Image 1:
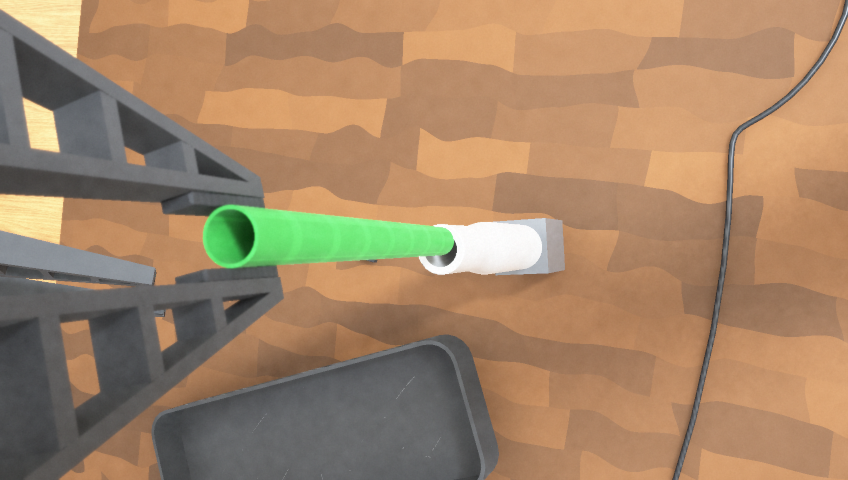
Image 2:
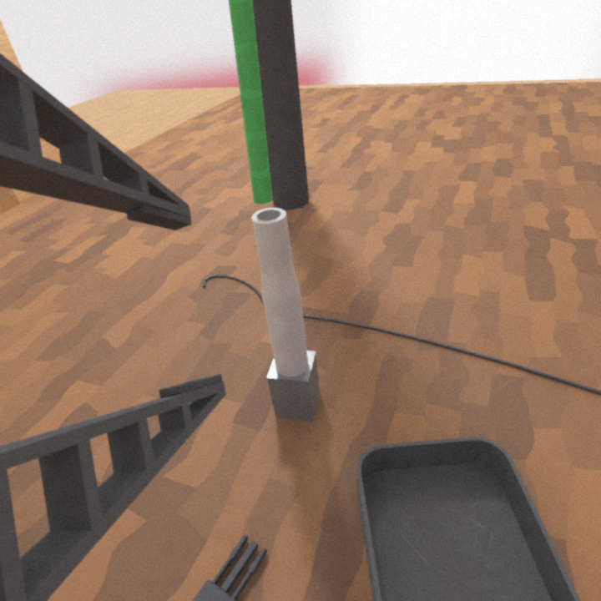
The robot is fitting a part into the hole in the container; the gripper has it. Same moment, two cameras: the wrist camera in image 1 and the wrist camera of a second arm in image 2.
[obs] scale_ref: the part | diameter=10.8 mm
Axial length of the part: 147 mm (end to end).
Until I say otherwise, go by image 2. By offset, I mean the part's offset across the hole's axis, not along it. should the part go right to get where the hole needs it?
yes
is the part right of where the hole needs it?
no
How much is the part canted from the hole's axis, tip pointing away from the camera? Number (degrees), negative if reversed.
-7
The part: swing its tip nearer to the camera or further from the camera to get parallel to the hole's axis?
Further
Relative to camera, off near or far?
Far
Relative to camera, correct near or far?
Near
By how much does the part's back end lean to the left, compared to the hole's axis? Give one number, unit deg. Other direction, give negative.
-3
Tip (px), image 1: [440, 241]
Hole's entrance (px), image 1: [440, 249]
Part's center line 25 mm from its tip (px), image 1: [422, 240]
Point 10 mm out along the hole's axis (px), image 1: [430, 249]
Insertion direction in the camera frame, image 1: [0.39, 0.00, 0.92]
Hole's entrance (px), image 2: [268, 215]
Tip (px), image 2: [263, 201]
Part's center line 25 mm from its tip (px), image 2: [257, 155]
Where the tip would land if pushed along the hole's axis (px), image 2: [265, 212]
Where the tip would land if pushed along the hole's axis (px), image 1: [446, 241]
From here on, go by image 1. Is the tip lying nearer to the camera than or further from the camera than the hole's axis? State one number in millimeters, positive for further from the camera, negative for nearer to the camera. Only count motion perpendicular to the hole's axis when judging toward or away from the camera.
-2.8
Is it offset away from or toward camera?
Toward
